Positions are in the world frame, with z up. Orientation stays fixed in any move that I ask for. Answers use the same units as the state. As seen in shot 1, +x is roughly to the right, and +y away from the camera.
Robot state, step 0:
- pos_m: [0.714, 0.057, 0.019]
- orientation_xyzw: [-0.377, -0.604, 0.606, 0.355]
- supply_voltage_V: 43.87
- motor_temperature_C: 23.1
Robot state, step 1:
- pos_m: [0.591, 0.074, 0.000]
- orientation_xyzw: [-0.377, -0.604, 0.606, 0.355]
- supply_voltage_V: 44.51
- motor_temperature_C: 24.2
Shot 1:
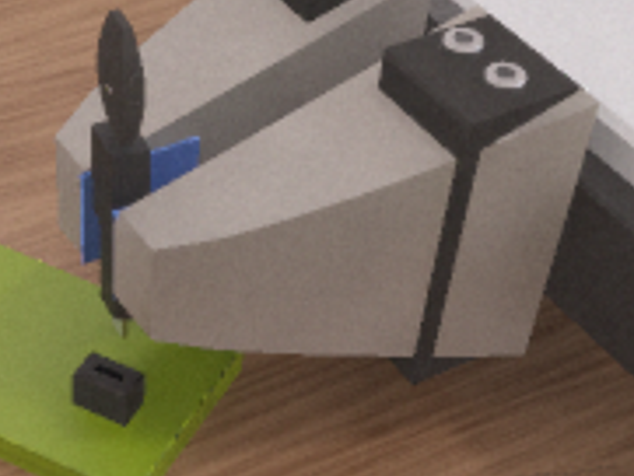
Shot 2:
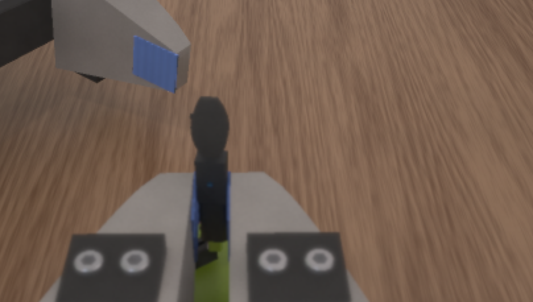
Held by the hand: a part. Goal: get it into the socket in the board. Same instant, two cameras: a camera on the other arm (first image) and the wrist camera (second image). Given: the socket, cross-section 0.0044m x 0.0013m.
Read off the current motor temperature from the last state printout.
24.2 C
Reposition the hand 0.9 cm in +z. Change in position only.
[0.000, 0.000, 0.009]
